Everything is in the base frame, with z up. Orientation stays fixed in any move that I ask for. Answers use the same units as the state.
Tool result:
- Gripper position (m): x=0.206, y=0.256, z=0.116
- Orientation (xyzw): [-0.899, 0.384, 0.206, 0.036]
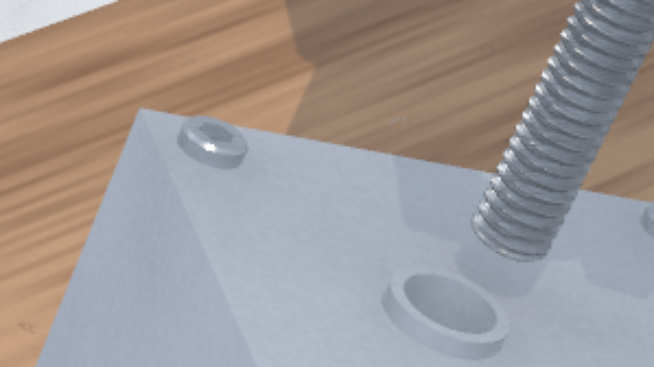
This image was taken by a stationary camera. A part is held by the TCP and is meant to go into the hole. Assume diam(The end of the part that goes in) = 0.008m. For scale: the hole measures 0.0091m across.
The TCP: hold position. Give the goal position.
x=0.206, y=0.256, z=0.116
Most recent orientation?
[-0.899, 0.384, 0.206, 0.036]
